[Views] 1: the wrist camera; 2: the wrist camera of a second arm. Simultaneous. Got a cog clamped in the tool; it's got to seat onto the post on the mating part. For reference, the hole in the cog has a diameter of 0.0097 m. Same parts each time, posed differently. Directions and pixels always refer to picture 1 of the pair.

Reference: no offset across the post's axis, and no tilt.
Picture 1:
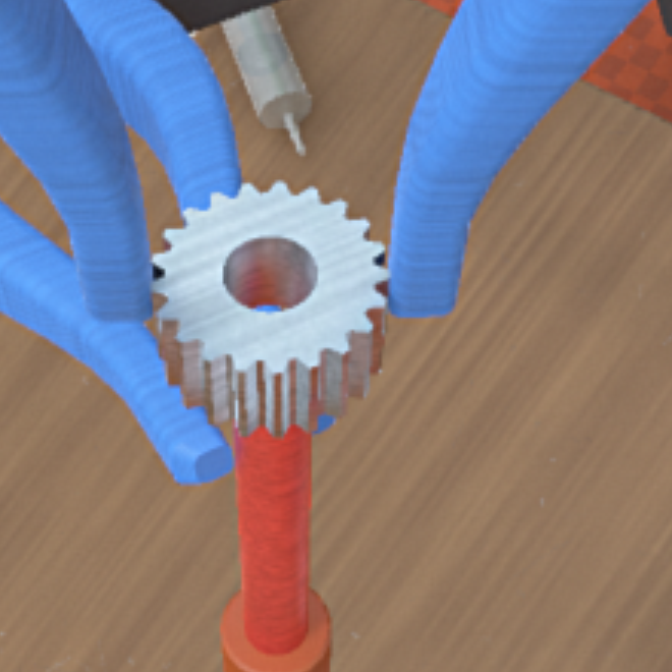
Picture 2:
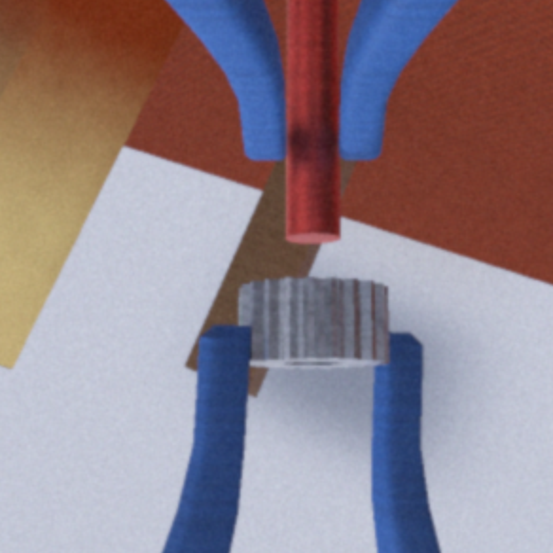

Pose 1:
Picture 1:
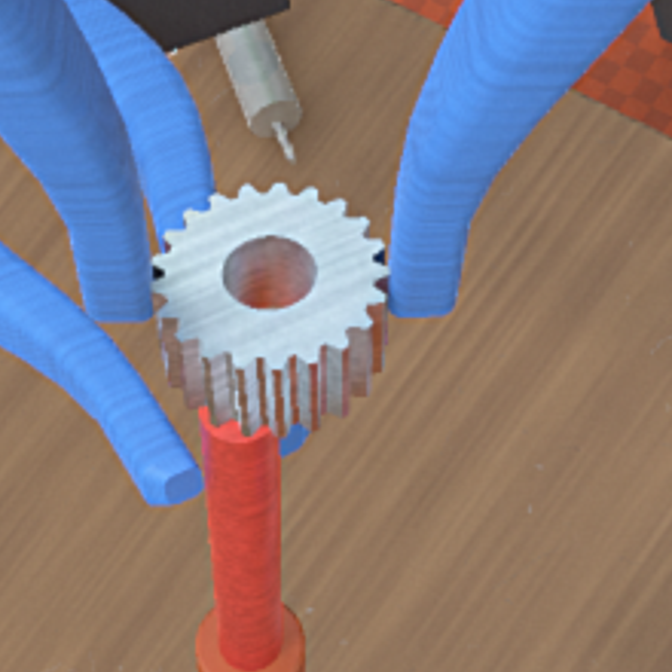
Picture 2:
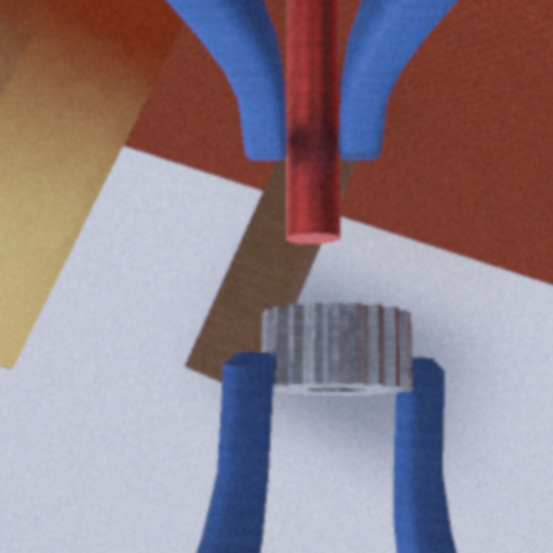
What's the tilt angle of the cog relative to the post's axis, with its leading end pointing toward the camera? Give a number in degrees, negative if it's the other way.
2
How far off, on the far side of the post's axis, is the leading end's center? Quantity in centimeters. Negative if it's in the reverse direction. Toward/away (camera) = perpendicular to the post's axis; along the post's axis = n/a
0.03
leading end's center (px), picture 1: (274, 343)
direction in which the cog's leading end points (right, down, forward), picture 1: [0.02, 0.62, 0.79]

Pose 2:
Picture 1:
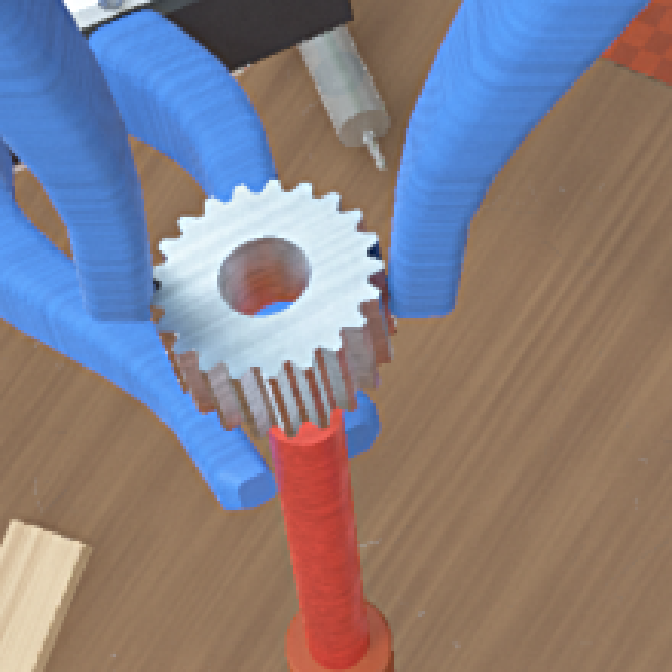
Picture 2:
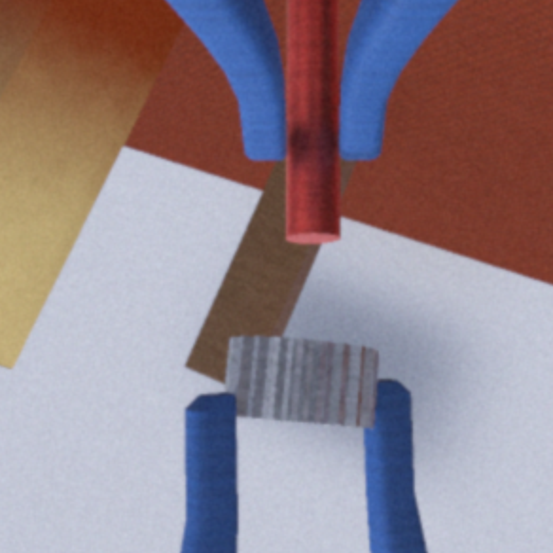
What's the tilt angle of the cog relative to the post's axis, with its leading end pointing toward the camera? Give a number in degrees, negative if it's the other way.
-2
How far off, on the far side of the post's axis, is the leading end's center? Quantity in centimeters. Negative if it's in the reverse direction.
-0.17
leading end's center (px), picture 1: (283, 339)
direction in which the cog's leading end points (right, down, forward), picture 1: [0.15, 0.55, 0.82]

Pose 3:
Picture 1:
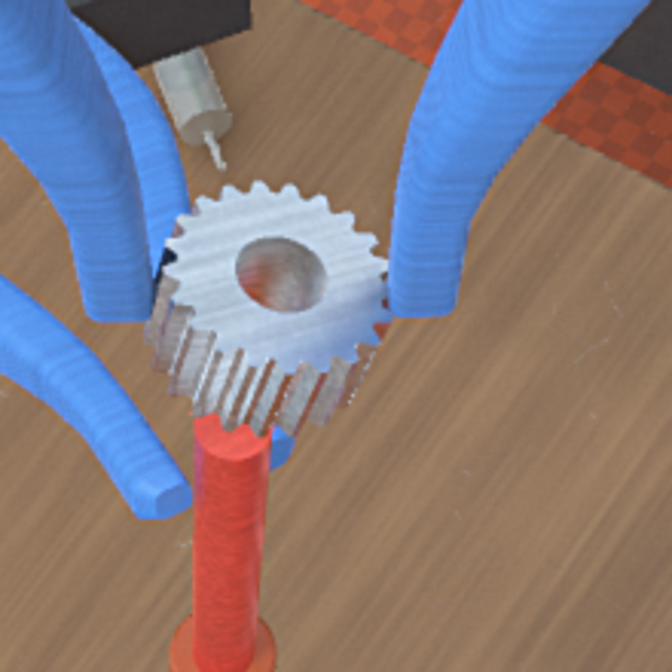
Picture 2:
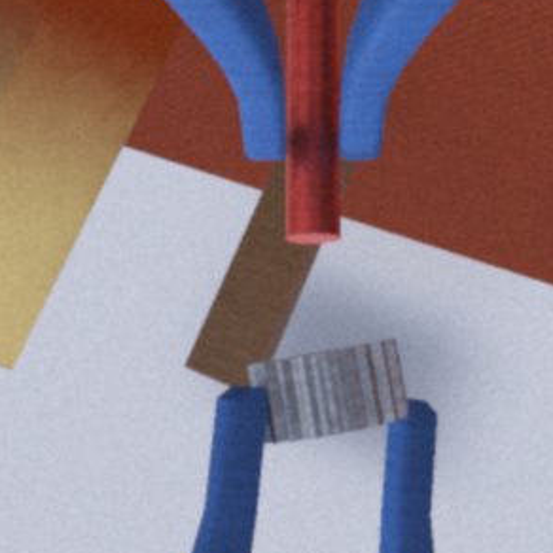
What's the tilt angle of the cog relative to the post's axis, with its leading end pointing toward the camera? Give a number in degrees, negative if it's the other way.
1
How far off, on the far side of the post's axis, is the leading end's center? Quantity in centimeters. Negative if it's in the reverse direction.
-0.06
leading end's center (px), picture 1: (254, 341)
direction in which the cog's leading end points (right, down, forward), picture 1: [-0.25, 0.58, 0.77]

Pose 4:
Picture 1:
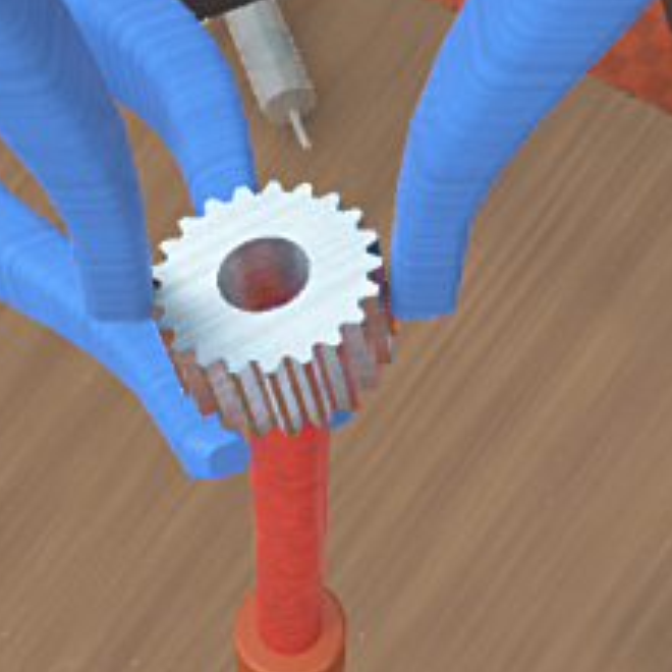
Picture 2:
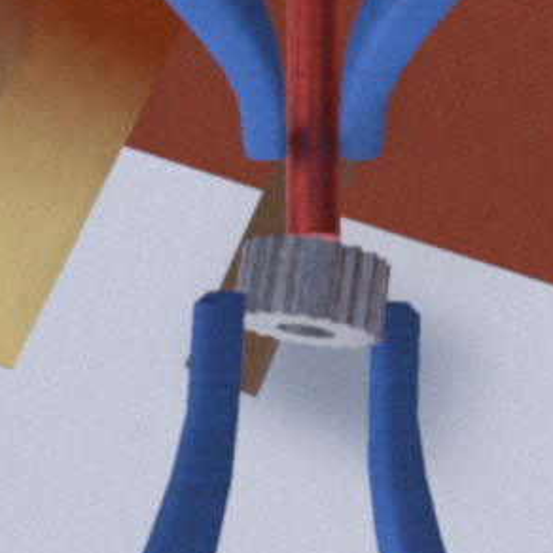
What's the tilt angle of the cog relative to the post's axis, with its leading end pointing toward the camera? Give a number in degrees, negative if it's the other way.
0
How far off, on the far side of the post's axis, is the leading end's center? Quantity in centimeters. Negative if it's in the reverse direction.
0.21
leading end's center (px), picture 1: (285, 341)
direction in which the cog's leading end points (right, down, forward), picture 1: [0.16, 0.59, 0.79]

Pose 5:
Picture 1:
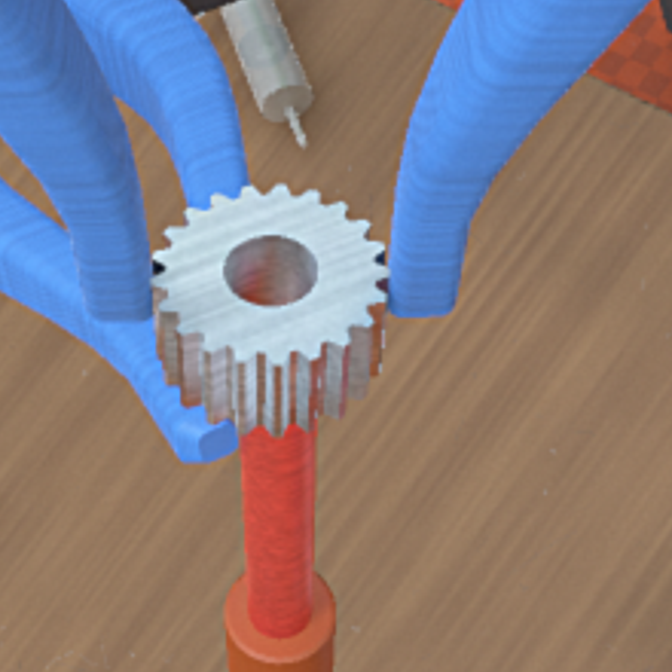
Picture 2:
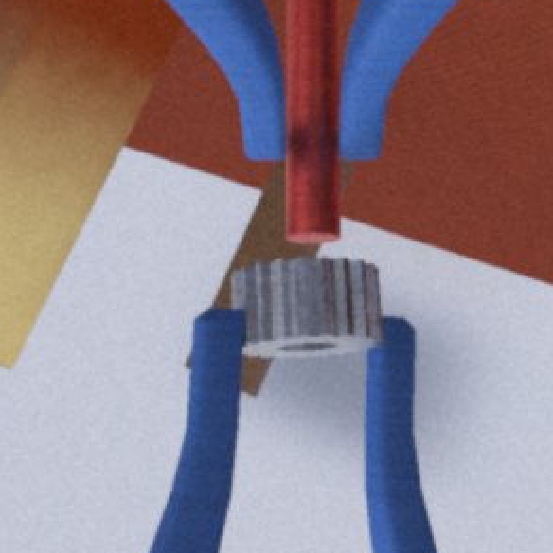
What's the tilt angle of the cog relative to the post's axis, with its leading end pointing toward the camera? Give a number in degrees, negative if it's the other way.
4
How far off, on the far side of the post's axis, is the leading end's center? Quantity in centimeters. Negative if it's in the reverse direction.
-0.17
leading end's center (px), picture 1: (270, 345)
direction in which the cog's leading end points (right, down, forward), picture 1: [-0.03, 0.65, 0.76]
